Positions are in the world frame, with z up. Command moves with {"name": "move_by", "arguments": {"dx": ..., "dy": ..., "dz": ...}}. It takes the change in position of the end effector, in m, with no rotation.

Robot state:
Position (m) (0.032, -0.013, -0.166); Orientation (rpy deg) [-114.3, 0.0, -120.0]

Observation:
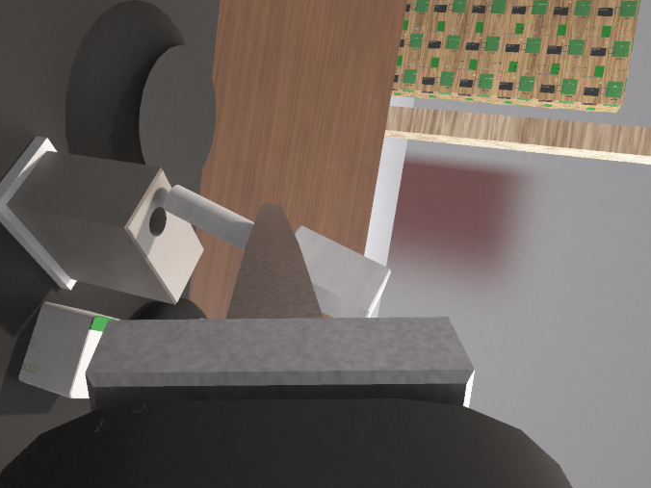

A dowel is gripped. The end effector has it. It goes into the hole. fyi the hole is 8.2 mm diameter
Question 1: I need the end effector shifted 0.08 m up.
{"name": "move_by", "arguments": {"dx": 0.000, "dy": 0.000, "dz": 0.080}}
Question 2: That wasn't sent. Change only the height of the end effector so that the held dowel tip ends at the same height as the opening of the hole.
{"name": "move_by", "arguments": {"dx": 0.000, "dy": 0.000, "dz": -0.003}}
